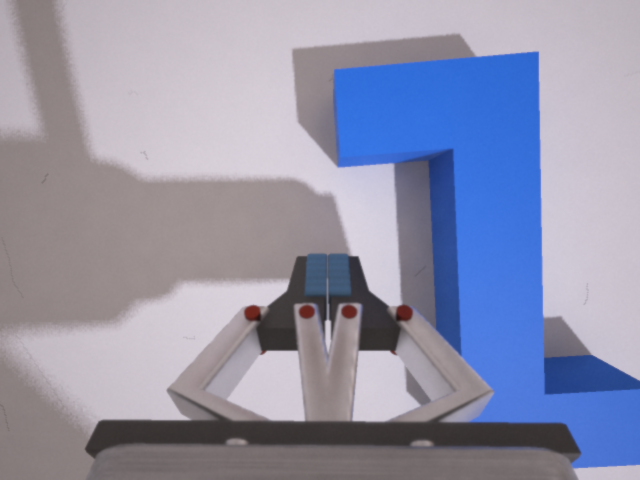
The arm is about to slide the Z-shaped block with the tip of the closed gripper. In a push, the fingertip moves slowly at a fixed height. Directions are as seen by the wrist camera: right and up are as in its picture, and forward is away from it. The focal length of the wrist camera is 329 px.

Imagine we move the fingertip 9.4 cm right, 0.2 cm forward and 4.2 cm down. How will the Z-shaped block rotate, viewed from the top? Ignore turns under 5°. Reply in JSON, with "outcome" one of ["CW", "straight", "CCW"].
{"outcome": "CCW"}

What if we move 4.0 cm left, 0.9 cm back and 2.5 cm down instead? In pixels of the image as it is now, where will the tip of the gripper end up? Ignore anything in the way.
(206, 348)

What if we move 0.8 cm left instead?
(304, 267)
